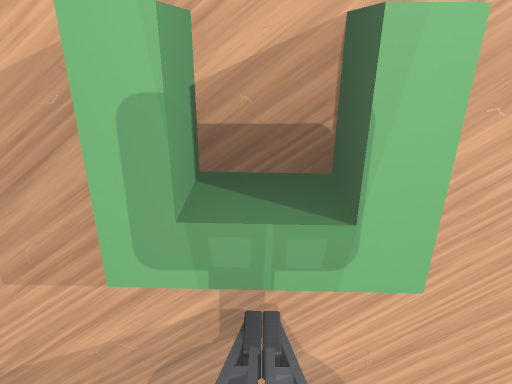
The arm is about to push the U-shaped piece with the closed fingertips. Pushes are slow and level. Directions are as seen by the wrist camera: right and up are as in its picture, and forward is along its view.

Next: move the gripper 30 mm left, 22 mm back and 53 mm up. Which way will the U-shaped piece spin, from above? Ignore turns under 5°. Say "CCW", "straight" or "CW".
CW
